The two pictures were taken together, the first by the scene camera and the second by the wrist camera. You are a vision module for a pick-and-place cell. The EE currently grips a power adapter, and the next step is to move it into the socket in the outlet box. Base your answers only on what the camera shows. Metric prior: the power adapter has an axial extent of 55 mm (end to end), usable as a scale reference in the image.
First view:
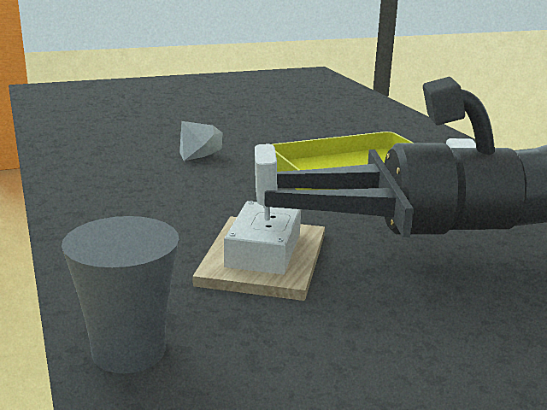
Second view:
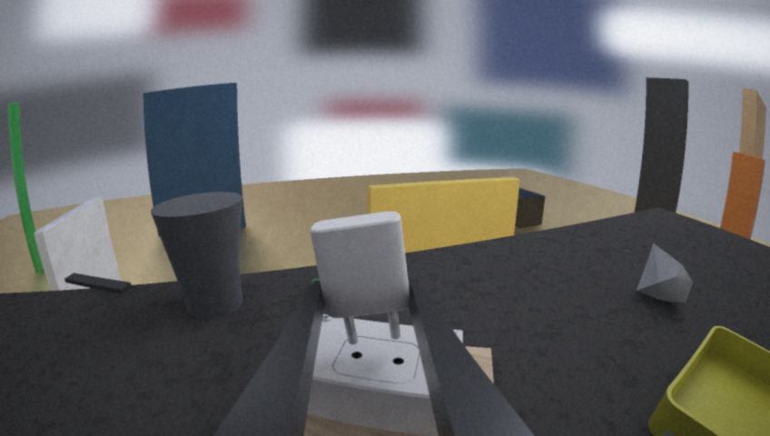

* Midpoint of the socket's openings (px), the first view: (270, 221)
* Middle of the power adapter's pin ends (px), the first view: (266, 213)
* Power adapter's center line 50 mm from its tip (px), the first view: (265, 159)
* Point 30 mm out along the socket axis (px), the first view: (271, 187)
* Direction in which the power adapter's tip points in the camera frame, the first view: [0.02, 0.85, 0.52]
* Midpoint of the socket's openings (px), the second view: (377, 358)
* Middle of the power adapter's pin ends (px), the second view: (374, 340)
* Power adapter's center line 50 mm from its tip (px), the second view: (356, 233)
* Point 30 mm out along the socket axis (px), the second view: (376, 301)
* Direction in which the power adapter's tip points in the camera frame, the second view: [0.13, 0.96, 0.25]
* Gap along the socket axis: 7.6 mm
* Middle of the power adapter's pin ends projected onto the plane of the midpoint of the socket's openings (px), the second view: (374, 353)
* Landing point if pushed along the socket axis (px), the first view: (266, 221)
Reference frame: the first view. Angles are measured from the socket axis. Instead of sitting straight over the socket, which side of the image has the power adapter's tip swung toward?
Right
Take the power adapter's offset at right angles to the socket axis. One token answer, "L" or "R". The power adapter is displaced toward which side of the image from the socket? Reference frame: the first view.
L
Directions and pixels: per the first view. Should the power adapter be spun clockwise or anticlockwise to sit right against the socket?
clockwise
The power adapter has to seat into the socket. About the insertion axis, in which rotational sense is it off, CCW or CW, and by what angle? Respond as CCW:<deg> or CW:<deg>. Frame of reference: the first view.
CCW:16
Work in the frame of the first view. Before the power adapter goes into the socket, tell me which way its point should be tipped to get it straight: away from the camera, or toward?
Toward
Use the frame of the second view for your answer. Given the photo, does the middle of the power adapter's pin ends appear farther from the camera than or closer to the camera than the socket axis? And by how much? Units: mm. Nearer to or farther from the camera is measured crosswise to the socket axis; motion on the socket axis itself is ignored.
Farther, 3.6 mm
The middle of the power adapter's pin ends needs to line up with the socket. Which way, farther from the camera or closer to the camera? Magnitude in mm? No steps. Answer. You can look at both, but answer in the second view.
Closer, 3.6 mm
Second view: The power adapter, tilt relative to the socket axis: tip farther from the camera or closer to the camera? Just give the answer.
Closer
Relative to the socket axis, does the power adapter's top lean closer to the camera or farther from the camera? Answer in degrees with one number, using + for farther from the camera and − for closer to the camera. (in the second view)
3
